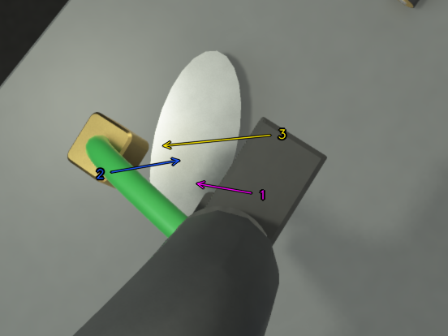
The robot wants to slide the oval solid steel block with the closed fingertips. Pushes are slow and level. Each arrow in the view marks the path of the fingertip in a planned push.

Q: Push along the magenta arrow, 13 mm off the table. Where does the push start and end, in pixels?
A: From (251, 193) to (197, 183)

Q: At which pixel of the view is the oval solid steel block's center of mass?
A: (196, 141)

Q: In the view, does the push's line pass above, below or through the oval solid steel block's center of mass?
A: Below it

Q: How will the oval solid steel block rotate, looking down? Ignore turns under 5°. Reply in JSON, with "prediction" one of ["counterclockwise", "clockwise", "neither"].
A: {"prediction": "clockwise"}
